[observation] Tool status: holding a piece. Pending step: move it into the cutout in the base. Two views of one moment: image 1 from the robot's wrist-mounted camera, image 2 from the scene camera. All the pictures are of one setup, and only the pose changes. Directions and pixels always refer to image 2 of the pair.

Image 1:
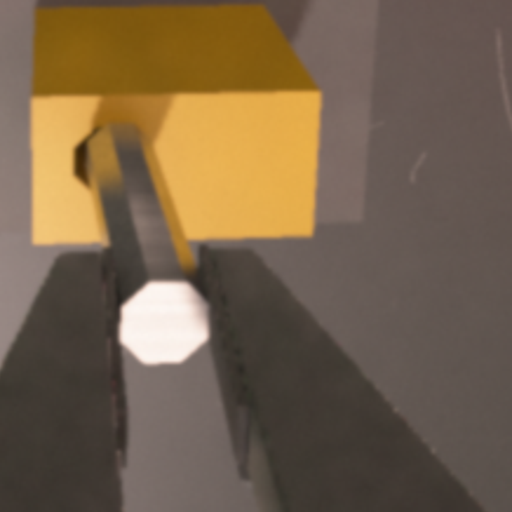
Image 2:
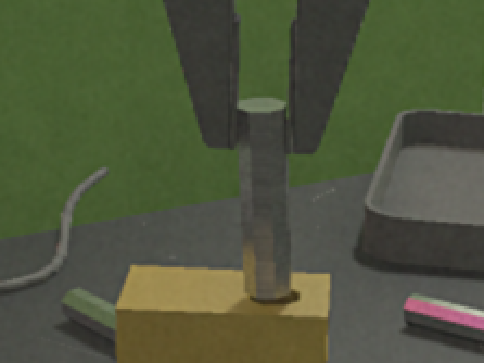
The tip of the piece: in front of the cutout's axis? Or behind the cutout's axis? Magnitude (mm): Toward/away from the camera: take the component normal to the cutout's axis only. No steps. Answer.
2.5 mm in front

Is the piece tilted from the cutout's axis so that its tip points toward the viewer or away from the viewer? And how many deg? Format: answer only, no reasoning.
1° away

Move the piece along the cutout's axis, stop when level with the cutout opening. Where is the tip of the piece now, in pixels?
x=268, y=299

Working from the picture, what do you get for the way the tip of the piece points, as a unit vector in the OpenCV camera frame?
[-0.04, 0.90, 0.43]

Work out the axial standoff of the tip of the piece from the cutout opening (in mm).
2.4

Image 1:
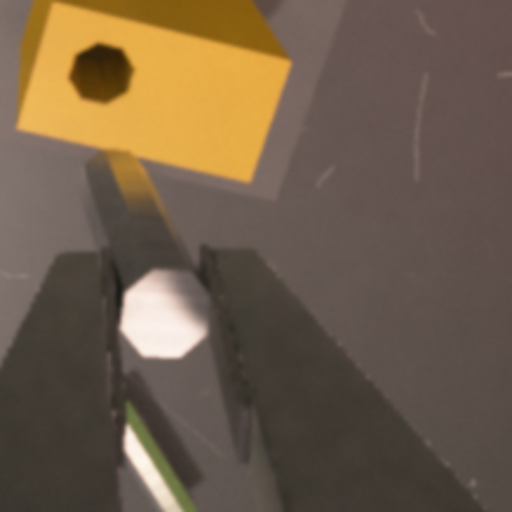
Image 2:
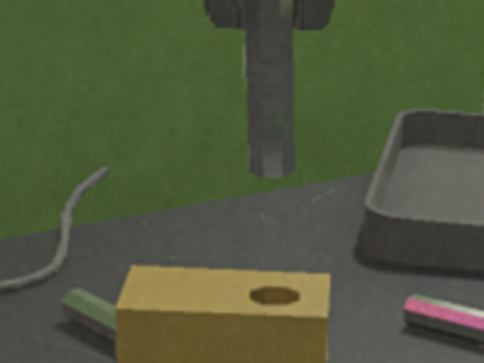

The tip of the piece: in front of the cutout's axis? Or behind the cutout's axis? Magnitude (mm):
5.9 mm behind

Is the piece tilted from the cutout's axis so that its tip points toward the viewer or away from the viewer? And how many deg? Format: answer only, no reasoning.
10° away

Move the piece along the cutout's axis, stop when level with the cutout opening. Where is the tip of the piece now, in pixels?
x=269, y=285

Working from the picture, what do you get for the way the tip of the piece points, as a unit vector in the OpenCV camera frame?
[-0.08, 0.83, 0.55]

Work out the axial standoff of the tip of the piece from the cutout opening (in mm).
29.3

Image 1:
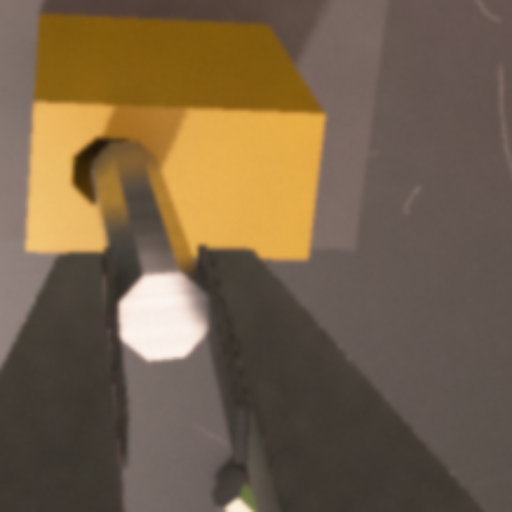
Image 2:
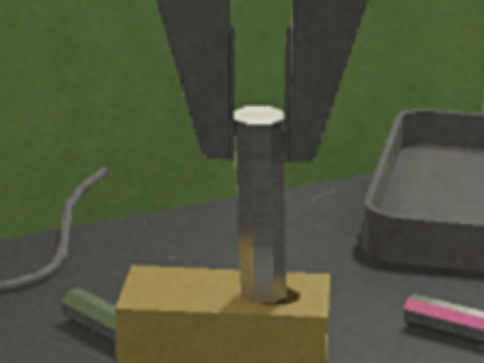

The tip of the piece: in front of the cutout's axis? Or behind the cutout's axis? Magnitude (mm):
0.3 mm in front

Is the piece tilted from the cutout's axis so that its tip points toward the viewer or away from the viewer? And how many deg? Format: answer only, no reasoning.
6° away

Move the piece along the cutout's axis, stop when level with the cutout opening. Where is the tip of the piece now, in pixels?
x=263, y=295

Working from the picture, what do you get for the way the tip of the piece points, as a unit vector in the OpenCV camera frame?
[-0.07, 0.87, 0.50]

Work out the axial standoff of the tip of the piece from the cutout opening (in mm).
0.7

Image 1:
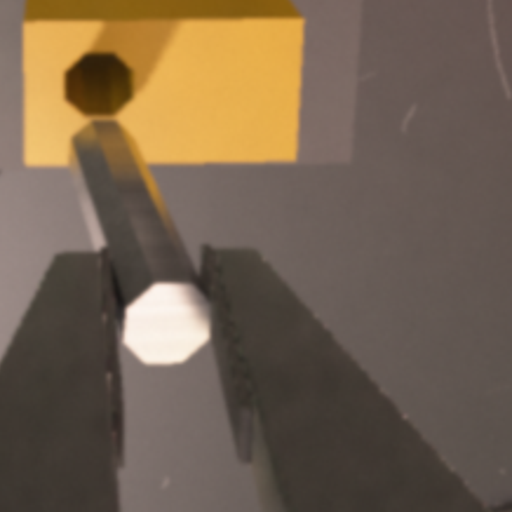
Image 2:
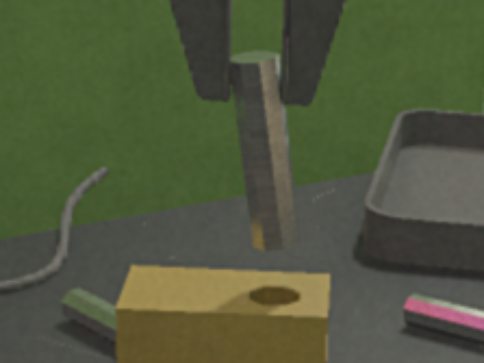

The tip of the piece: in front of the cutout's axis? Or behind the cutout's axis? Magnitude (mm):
6.4 mm behind

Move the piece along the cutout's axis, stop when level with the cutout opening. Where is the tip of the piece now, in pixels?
x=276, y=285

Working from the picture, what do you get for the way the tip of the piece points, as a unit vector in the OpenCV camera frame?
[0.04, 0.91, 0.42]

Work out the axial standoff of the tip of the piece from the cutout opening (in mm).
10.8

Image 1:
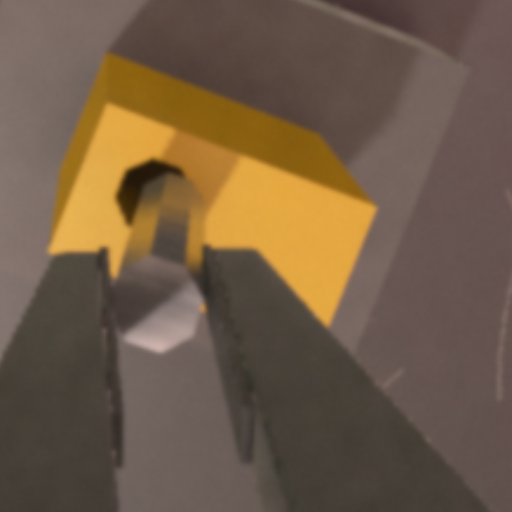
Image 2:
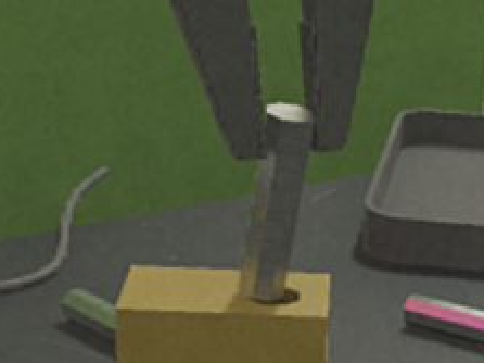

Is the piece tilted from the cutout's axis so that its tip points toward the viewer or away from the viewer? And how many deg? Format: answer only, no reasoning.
3° away

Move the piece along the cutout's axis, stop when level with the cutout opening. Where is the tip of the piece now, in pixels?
x=260, y=294

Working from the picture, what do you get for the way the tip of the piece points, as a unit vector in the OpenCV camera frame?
[-0.23, 0.88, 0.42]

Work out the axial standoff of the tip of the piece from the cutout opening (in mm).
1.0

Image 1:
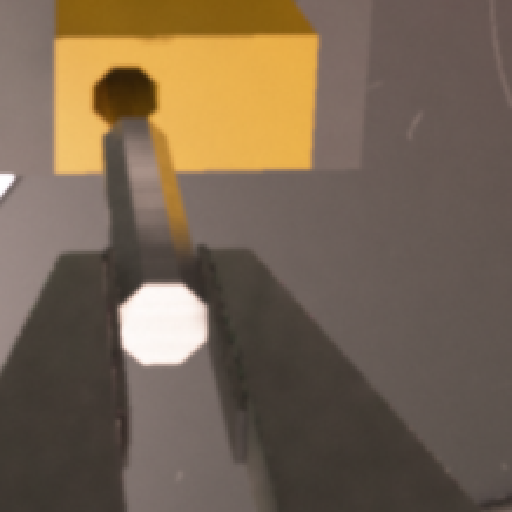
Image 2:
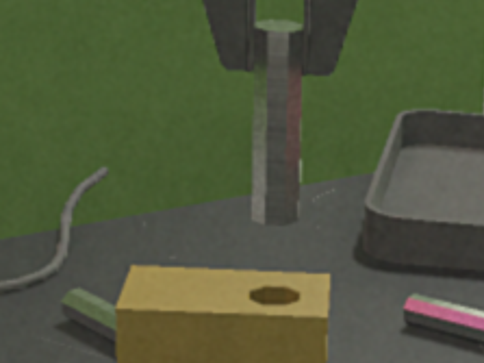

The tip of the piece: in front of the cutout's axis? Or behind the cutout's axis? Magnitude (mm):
0.0 mm

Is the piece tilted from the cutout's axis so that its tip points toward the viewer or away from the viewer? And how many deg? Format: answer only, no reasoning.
0°

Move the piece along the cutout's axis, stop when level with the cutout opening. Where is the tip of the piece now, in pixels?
x=274, y=295

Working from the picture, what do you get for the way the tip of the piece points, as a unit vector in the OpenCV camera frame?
[-0.09, 0.91, 0.40]

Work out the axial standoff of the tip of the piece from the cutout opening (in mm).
19.3
